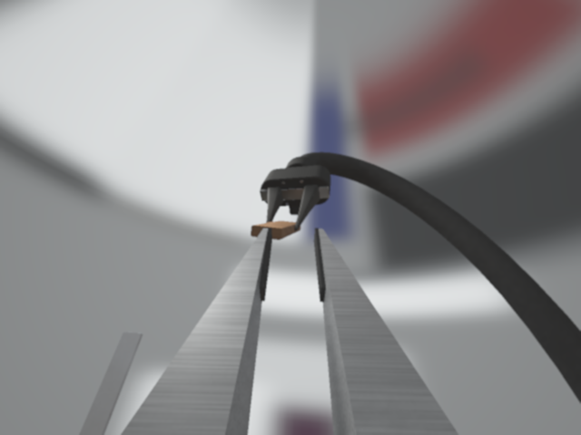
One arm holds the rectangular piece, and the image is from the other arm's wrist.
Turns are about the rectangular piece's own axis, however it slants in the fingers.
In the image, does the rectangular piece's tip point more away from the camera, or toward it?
toward
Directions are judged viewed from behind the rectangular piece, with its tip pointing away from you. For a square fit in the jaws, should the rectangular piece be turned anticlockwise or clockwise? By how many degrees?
clockwise, 8 deg
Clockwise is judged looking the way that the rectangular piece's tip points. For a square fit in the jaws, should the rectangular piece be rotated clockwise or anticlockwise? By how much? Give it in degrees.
clockwise, 8 deg
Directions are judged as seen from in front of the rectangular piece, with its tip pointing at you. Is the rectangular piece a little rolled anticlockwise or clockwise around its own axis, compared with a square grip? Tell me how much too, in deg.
clockwise, 8 deg
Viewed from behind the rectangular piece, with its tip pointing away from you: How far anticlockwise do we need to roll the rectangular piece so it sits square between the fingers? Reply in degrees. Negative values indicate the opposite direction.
-8
